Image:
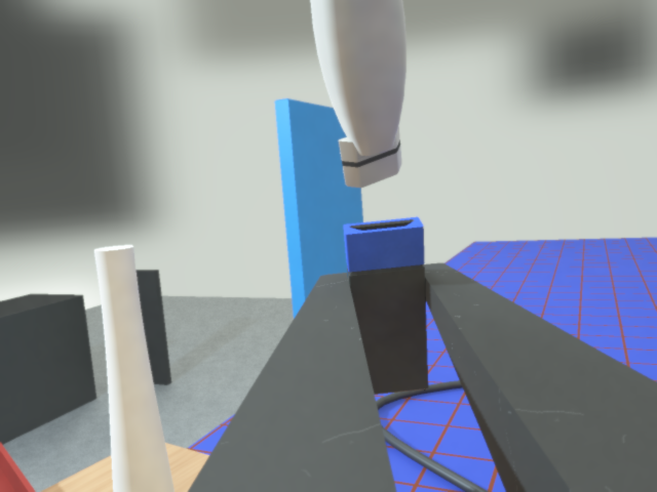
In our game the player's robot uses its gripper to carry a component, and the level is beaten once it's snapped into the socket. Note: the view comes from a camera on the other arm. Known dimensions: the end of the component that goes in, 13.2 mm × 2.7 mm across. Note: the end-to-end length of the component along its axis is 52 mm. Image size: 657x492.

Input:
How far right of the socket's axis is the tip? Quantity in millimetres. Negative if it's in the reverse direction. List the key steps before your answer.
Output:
Tip at (377, 178), socket at (382, 225)
Gap along the axis ≈ 11.2 mm
Pushed straight in, it lands at (380, 228)
Its miss has a component of 2.7 px left
Scale that way ≈ 4.65 px/mm
Offset = 2.7 / 4.65 = 0.6 mm
Final answer: -0.6
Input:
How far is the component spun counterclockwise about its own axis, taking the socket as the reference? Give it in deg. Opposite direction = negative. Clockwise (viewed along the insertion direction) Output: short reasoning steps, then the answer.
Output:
Across its tip, its midline runs from (350, 188) to (402, 168)
Matched to the socket, that would run from (347, 183) to (406, 173)
So it's rolled about 19° counterclockwise
Final answer: 19
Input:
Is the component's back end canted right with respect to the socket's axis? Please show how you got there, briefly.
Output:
Tip at (377, 178)
30 mm back along its center line: (360, 34)
If it were straight, that would be at (367, 23)
The difference has a component of 7.7 px left
At about 5.57 px/mm, that's 7.7 / 5.57 = 1.4 mm
Its back end leans asin(1.4 / 30) = 3° that way, so its tip points right
Final answer: no
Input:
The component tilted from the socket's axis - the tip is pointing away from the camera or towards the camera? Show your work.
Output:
If it were straight, the component would be seen about 74° from end-on
It's seen about 56° from end-on
Its back end leans 74 - 56 = 18° towards the camera, so its tip points away from the camera
Final answer: away
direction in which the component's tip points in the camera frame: [0.15, 0.76, 0.64]
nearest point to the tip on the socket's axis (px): (379, 175)
